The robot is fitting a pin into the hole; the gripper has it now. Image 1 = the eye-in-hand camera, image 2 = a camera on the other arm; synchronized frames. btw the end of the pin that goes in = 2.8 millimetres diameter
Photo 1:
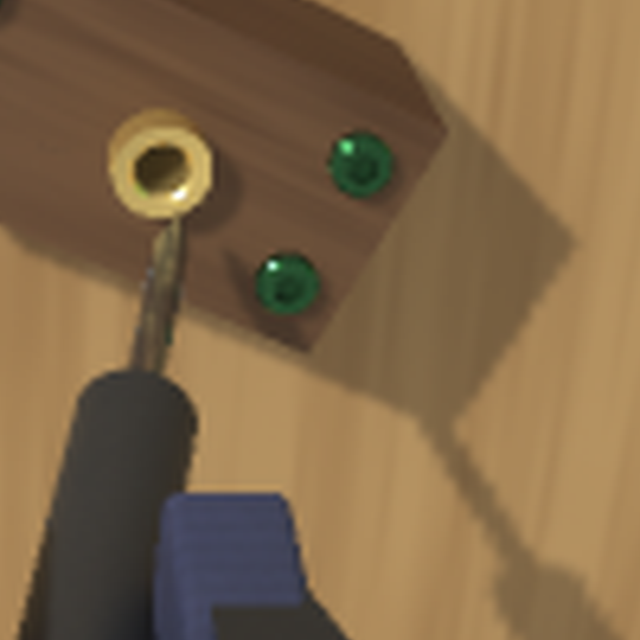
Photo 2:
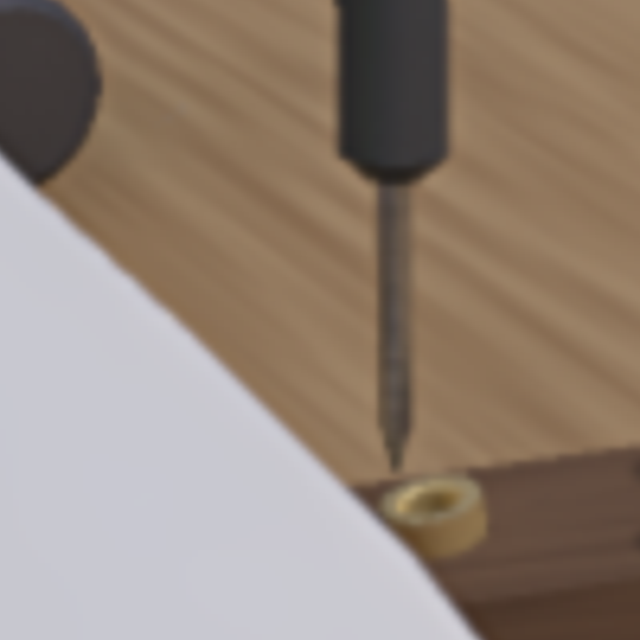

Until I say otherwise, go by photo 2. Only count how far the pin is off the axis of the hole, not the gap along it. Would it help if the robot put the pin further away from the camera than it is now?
No

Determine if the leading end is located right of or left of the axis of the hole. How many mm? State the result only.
2.3 mm left

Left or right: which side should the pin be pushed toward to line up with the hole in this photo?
right

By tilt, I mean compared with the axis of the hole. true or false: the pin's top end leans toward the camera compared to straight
false

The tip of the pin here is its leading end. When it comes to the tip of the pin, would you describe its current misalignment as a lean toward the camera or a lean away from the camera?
Toward

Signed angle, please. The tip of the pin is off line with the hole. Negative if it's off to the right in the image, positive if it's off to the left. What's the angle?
11°

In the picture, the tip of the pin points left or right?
left
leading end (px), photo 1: (177, 220)
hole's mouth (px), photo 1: (162, 172)
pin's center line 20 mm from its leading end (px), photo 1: (147, 366)
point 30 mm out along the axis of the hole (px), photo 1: (216, 365)
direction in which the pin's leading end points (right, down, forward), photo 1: [0.22, -0.63, 0.75]
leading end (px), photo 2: (395, 473)
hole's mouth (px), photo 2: (430, 499)
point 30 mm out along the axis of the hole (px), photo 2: (359, 159)
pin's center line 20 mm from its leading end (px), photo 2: (394, 233)
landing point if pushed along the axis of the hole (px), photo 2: (399, 488)
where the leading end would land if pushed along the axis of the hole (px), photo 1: (175, 212)

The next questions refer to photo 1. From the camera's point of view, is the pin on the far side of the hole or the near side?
The far side
